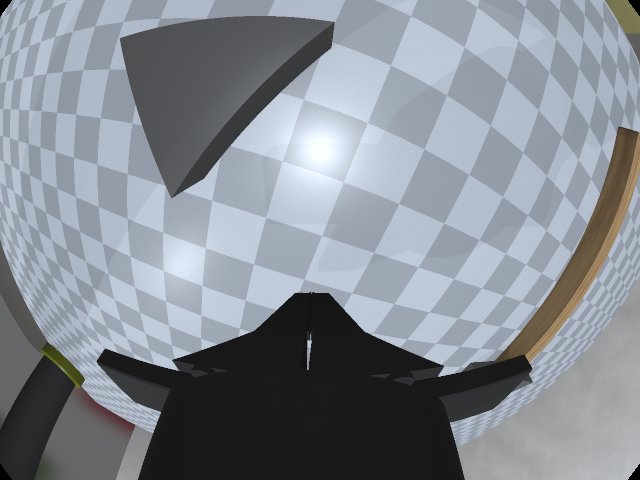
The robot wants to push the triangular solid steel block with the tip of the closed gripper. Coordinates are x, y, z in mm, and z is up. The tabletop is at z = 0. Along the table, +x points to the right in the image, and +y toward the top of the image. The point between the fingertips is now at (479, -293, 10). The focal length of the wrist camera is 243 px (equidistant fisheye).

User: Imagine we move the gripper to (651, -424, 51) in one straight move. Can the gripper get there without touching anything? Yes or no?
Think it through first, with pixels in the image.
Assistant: Path of the gripper's tip: (312, 296) to (519, 425)
Height above the table: 10 mm to 51 mm
Nothing is in the way.
Answer: Yes
